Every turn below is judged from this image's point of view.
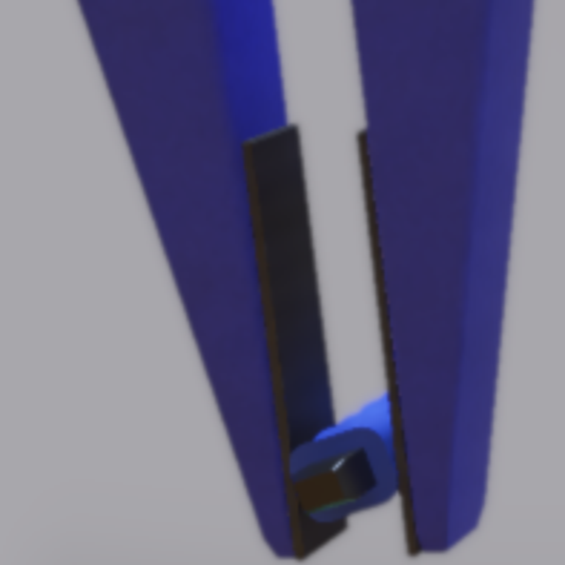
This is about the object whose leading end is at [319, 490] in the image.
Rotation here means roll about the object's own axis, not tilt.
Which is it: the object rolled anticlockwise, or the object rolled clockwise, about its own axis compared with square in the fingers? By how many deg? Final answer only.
Anticlockwise, 14°

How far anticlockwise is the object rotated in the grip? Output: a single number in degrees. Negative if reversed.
14
